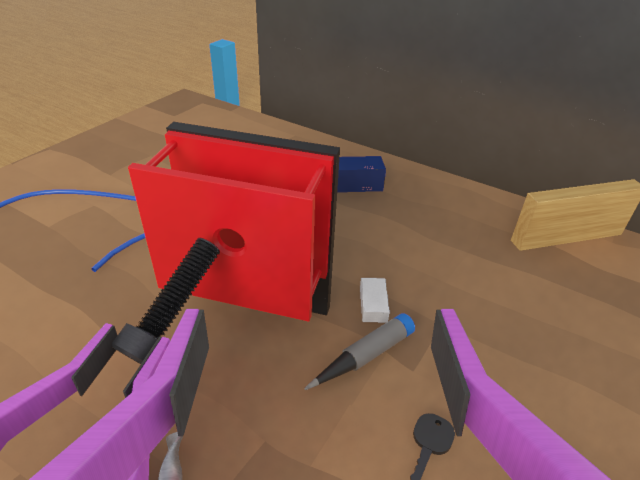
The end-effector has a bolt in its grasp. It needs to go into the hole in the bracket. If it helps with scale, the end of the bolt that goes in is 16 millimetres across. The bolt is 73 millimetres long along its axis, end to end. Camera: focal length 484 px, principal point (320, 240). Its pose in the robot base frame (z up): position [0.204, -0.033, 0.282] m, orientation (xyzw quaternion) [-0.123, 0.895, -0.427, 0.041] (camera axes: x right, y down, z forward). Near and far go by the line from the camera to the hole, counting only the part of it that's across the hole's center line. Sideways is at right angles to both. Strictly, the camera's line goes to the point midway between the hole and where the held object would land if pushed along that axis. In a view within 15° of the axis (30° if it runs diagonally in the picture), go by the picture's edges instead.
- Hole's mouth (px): (229, 242)
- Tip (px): (209, 245)
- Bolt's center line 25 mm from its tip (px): (184, 281)
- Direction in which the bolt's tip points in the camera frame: [0.46, -0.79, 0.40]
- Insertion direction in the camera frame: [0.25, -0.60, 0.75]
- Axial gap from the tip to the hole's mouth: 9 mm
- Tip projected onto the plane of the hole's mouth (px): (215, 236)
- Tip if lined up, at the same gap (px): (223, 251)

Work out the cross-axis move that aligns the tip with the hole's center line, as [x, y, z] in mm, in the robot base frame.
[-8.9, 0.0, -2.8]

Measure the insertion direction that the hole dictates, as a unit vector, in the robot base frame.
[0.00, -1.00, 0.00]

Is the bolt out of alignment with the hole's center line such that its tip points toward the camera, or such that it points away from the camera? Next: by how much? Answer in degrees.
26° toward

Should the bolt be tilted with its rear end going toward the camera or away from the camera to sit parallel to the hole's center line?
Toward

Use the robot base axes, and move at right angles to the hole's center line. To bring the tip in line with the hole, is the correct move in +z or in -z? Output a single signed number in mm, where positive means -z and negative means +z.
+3

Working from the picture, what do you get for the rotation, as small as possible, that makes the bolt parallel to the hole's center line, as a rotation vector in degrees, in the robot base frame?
[22, 0, 13]

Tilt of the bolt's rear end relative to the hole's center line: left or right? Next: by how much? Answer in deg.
0°
